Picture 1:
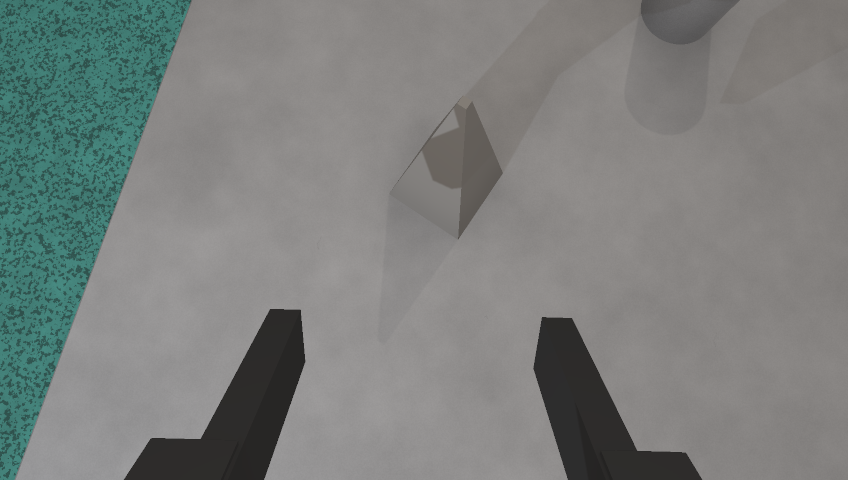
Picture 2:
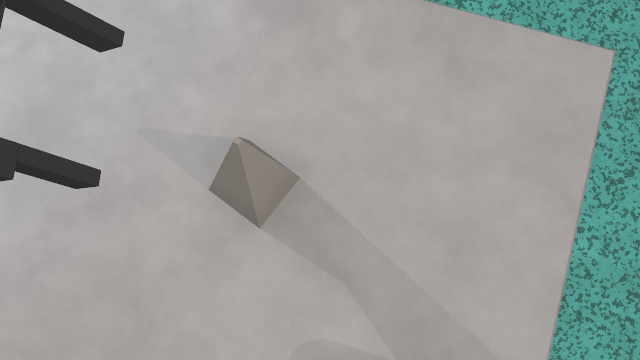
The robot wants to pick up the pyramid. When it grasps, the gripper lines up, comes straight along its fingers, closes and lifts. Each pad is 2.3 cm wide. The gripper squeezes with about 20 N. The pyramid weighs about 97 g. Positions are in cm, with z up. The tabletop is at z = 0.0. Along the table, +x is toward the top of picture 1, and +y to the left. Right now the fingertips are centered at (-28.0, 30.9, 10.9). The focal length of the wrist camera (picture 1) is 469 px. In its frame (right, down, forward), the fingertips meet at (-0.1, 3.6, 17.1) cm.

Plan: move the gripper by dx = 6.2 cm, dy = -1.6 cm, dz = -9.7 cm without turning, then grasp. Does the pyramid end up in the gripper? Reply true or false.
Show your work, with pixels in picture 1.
Open fingertips: (374, 222) and (517, 227)
Their height above the table: 1.2 cm
Way in: clear.
The fingers overlap it by 1.2 cm from their tips.
They meet a corner or a slope.
That's too steep for friction to hold.
Answer: false

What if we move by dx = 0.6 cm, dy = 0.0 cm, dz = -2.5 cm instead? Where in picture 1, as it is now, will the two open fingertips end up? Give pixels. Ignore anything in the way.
(318, 319) and (520, 325)

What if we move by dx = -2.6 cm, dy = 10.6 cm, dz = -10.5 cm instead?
(157, 376) and (307, 380)

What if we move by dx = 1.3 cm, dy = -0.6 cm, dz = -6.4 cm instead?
(346, 304) and (515, 310)

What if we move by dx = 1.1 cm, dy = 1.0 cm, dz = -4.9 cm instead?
(307, 308) and (488, 313)

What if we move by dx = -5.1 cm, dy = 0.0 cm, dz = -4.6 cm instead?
(322, 449) and (515, 454)

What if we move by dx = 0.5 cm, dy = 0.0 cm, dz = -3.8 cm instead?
(323, 321) and (513, 327)

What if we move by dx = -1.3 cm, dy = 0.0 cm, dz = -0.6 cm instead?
(305, 371) and (534, 377)
